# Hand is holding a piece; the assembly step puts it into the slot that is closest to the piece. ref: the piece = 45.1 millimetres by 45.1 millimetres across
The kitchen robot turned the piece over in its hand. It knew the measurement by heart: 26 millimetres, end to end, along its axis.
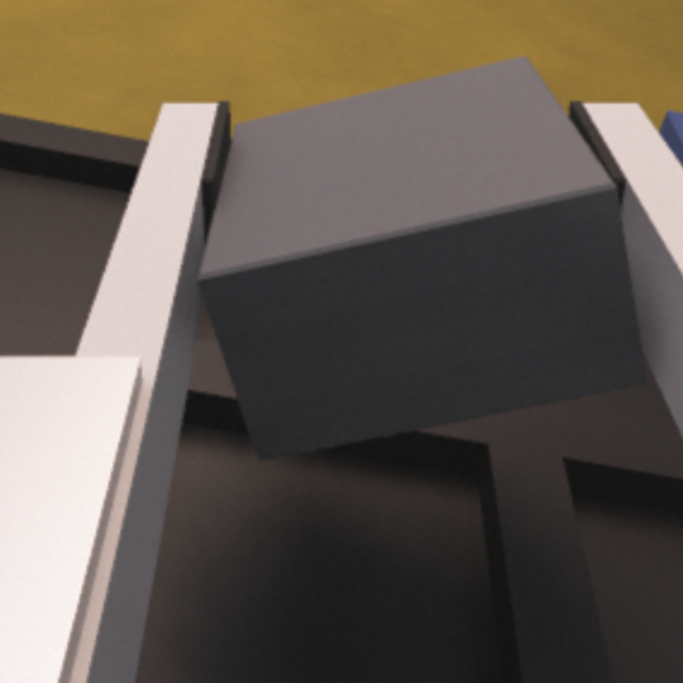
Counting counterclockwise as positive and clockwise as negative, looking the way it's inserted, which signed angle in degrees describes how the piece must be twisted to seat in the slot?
-3°

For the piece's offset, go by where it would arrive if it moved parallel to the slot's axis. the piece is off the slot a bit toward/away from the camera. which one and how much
away, 15 mm

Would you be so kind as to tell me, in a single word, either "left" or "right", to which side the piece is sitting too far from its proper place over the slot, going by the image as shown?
right

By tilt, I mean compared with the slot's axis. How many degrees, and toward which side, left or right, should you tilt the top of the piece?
25 degrees, right

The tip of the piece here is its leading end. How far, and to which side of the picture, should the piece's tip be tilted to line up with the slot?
25° to the left

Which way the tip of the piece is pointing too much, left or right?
It points too much to the right.
